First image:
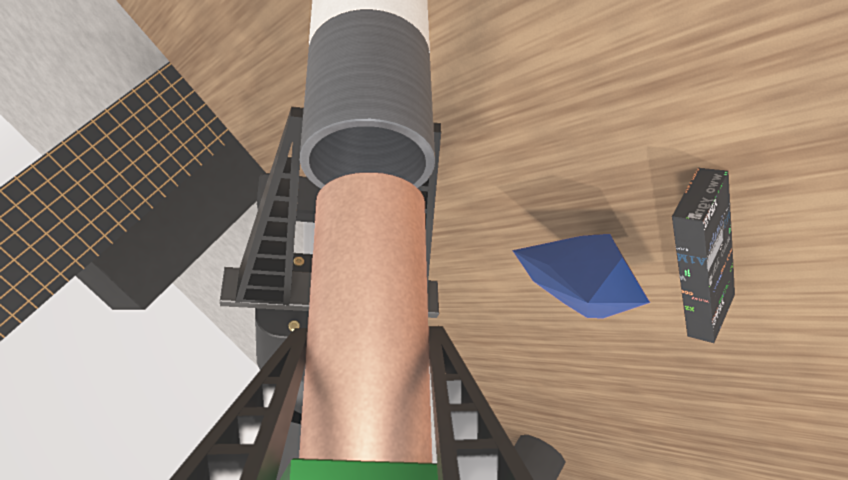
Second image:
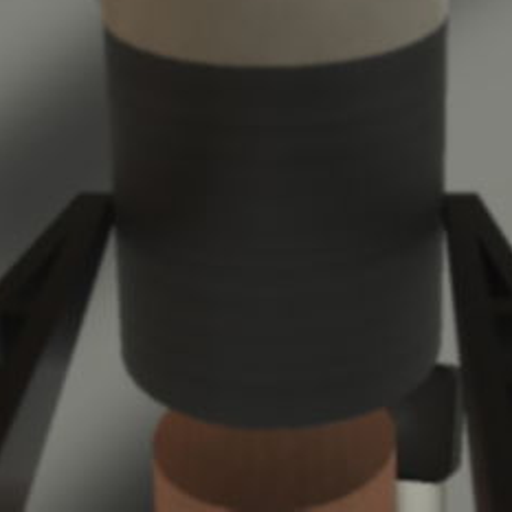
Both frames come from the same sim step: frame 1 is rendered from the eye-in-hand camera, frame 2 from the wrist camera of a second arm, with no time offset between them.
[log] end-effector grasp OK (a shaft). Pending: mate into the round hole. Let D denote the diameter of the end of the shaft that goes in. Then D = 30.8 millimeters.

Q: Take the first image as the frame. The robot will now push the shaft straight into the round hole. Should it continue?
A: Yes. It's lined up and straight, so push it straight in.
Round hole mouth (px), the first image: [367, 164]
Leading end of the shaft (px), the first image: [370, 204]
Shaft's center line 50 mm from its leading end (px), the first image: [367, 372]
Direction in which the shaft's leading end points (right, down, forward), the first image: [-0.02, -0.87, 0.50]
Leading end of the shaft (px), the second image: [274, 435]
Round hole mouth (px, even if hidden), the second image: [282, 338]
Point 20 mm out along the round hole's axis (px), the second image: [284, 475]
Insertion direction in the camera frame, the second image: [0.00, -0.96, -0.29]
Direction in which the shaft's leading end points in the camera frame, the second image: [0.00, -0.96, -0.29]
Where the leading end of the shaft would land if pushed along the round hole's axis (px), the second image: [272, 343]
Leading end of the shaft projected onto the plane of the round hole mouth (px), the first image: [371, 166]
